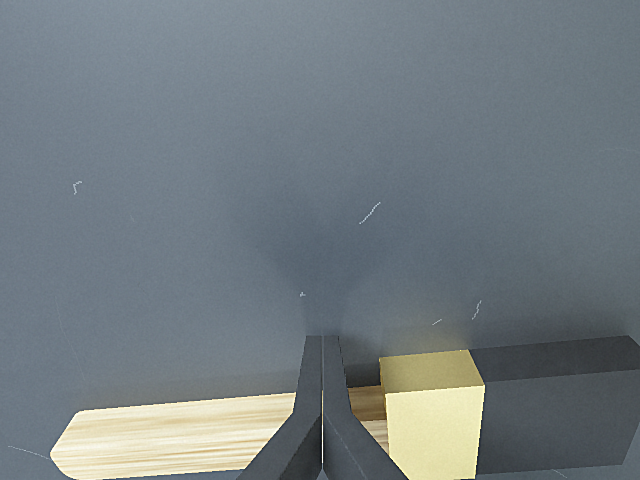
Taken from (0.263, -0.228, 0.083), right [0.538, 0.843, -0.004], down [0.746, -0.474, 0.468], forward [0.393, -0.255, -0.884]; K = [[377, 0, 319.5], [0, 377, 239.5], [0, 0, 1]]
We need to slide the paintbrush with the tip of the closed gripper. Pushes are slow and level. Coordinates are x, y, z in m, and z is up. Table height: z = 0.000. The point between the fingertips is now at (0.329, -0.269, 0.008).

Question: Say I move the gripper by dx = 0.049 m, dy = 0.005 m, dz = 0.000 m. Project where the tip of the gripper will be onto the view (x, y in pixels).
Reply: (419, 452)

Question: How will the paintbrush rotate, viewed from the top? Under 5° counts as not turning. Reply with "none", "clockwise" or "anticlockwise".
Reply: none

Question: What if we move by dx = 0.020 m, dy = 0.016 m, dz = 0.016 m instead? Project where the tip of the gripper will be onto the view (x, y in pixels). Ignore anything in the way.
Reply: (422, 440)
